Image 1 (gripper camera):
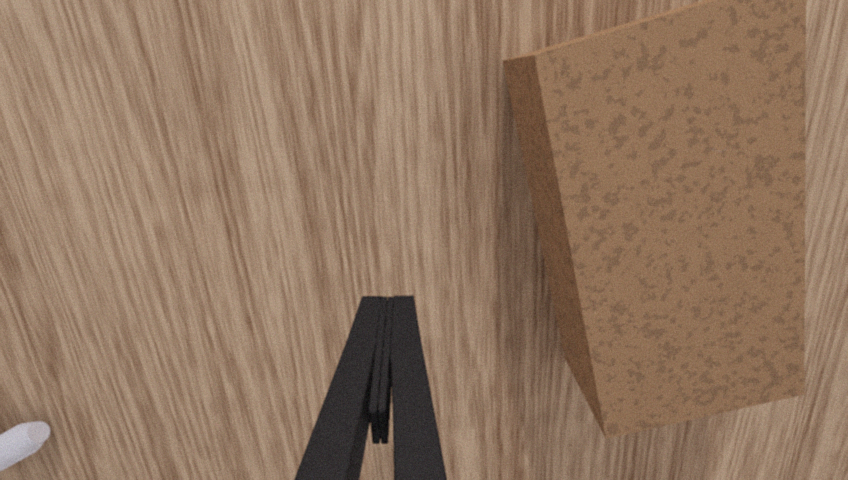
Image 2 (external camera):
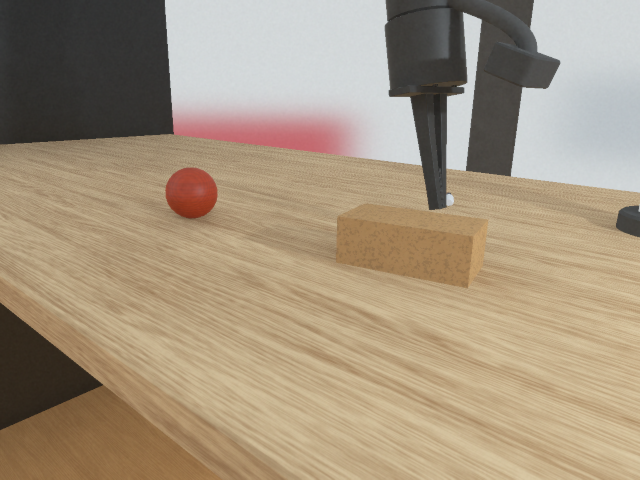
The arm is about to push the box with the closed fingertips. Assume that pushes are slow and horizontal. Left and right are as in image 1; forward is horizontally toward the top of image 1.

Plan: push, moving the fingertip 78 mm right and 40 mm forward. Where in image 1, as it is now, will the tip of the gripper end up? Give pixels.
[684, 175]

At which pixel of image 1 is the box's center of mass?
[649, 223]

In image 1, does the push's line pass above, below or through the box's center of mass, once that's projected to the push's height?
Above it

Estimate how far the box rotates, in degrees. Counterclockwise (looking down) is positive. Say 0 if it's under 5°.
-32

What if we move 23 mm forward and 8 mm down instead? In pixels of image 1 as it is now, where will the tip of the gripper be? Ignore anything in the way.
[388, 228]

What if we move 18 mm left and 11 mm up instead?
[317, 332]

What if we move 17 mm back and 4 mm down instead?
[390, 354]

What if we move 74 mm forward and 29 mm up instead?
[366, 13]

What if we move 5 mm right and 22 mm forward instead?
[405, 240]

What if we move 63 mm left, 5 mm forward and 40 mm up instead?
[56, 389]

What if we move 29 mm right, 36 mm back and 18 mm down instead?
[476, 377]

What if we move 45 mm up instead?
[374, 422]
